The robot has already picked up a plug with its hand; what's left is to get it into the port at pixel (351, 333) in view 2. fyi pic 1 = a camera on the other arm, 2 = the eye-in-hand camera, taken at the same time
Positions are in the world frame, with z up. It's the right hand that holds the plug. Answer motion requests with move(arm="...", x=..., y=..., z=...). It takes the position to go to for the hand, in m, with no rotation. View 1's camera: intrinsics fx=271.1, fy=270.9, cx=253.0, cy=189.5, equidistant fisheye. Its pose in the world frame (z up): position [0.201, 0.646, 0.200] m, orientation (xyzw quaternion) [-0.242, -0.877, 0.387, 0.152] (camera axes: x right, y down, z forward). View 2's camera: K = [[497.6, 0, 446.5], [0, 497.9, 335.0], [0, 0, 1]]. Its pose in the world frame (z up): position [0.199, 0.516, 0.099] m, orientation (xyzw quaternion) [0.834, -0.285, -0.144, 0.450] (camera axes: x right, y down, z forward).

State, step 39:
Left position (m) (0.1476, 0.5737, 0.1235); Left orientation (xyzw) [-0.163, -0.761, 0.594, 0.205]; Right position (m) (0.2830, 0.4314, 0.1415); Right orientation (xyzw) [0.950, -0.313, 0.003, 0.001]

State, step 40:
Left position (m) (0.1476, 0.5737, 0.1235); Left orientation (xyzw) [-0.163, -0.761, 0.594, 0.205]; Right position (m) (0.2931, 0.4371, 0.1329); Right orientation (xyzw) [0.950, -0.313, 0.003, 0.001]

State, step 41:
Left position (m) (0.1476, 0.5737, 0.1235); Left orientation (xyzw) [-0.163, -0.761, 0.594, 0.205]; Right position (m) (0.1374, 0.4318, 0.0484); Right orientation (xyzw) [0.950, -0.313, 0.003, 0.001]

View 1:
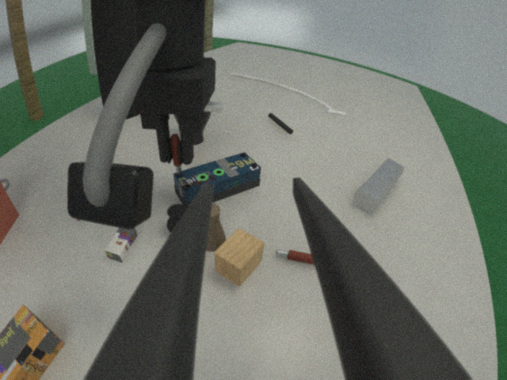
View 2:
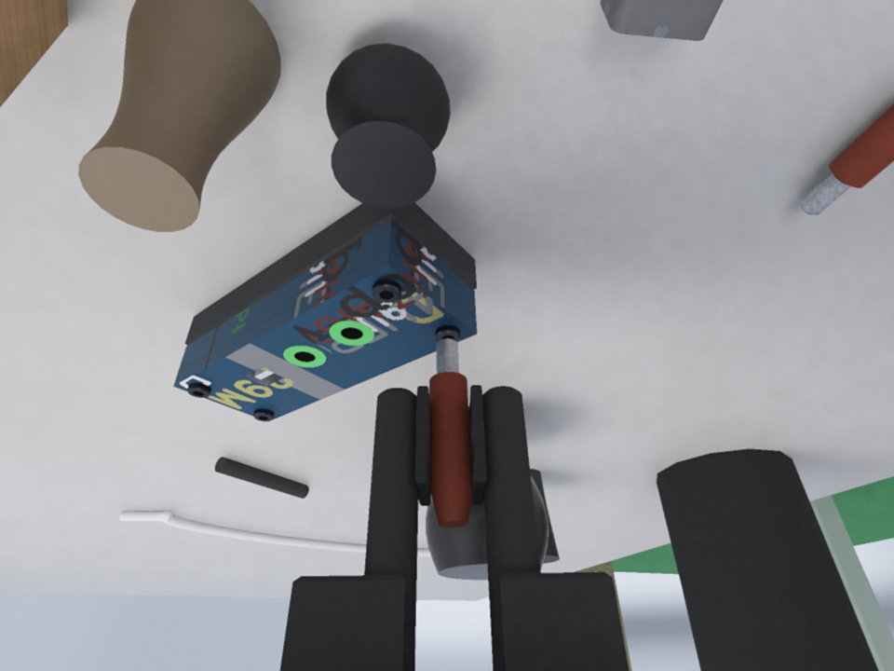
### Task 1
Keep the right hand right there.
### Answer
move(arm="right", x=0.1374, y=0.4318, z=0.0484)

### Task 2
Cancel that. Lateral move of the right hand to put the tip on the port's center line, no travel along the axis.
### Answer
move(arm="right", x=0.1168, y=0.4451, z=0.0484)
